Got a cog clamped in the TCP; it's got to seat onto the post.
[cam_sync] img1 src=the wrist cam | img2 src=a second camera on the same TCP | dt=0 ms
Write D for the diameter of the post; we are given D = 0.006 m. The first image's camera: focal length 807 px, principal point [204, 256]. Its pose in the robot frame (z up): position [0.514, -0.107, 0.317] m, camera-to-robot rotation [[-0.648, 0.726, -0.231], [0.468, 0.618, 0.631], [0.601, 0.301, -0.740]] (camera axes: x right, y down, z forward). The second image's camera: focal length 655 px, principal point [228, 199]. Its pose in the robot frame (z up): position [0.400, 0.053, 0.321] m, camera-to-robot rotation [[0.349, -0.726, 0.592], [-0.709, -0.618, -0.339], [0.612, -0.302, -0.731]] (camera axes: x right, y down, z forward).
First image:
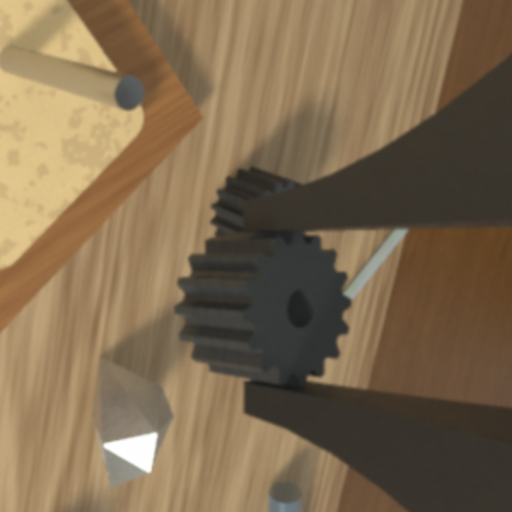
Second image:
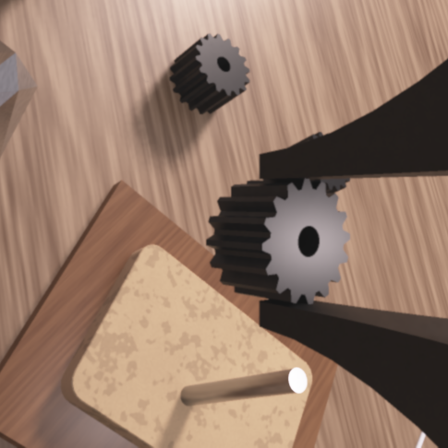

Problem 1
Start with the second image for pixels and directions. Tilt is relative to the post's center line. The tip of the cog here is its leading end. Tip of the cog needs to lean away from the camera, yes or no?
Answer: No

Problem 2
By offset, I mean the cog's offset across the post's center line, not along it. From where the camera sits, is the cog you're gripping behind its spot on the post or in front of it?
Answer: In front

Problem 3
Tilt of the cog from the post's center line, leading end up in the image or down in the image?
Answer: Up

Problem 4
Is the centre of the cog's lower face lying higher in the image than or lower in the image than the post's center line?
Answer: Higher

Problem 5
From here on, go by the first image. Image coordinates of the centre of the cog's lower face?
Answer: [229, 303]

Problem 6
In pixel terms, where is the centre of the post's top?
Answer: [129, 93]

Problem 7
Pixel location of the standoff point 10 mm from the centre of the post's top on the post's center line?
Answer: [162, 102]

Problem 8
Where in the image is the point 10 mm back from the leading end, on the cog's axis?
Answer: [268, 306]

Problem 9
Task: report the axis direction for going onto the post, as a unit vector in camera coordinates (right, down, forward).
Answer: [-0.60, -0.30, 0.74]

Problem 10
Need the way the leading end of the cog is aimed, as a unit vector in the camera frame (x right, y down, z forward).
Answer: [-0.64, 0.00, 0.77]

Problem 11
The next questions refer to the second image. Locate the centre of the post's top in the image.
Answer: [298, 380]

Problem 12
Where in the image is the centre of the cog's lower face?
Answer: [251, 237]

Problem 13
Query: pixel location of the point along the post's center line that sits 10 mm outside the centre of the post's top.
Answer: [326, 376]

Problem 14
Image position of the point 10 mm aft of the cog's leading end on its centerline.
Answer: [282, 239]

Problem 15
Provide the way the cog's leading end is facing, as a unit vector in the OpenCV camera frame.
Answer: [-0.64, 0.00, 0.77]

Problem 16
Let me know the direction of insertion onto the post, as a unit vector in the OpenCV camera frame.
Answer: [-0.61, 0.30, 0.73]

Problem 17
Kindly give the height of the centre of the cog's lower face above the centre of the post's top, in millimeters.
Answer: 14.9

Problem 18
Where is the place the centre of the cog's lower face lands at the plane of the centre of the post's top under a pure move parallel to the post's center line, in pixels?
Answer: [212, 253]

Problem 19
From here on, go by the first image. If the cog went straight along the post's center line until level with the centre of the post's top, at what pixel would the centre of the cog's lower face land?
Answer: [182, 277]
